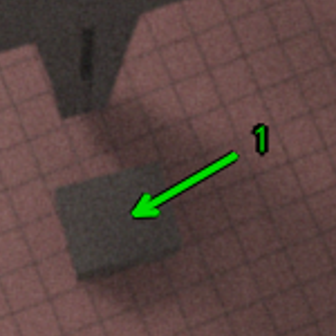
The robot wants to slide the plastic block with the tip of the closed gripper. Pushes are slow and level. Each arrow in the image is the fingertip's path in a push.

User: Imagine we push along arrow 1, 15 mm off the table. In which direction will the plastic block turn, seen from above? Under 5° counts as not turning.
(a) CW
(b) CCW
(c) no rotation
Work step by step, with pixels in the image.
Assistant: The push goes from (234, 156) to (135, 213).
In the image, it goes mostly left.
The center of mass is at (117, 223).
The push's line passes through the center of mass.
Pushing left, through the center of mass, slides it with almost no turn.
Answer: c
